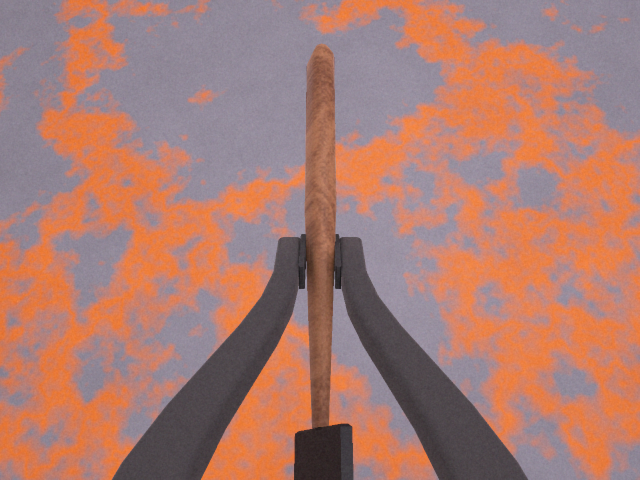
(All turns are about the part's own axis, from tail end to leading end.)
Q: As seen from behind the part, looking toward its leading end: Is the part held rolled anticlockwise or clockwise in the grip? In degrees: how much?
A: 20° clockwise

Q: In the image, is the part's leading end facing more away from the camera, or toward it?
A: away
